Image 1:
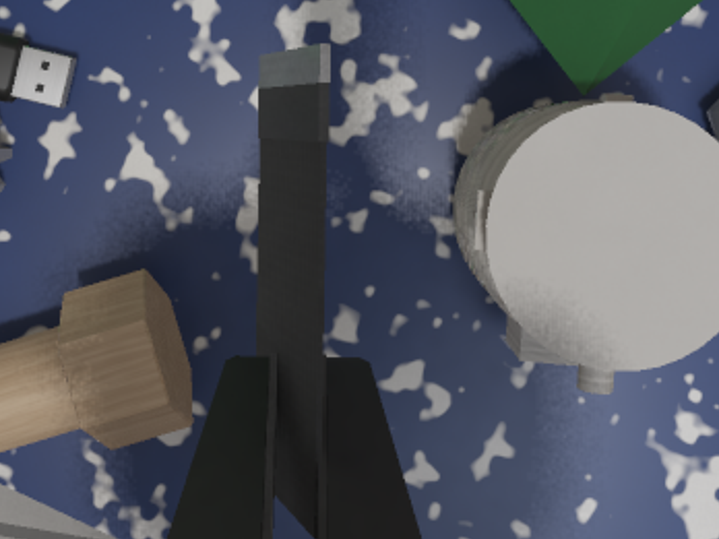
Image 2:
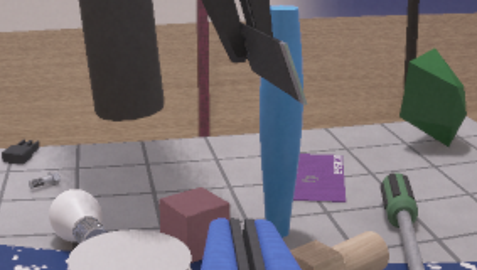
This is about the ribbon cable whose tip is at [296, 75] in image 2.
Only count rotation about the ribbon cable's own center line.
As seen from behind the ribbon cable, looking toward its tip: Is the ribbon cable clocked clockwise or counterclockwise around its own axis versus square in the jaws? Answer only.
Clockwise

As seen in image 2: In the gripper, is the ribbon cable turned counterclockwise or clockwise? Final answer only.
Counterclockwise

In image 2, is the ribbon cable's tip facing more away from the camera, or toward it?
Toward

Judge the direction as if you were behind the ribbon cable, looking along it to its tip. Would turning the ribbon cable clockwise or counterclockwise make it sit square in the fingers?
Counterclockwise
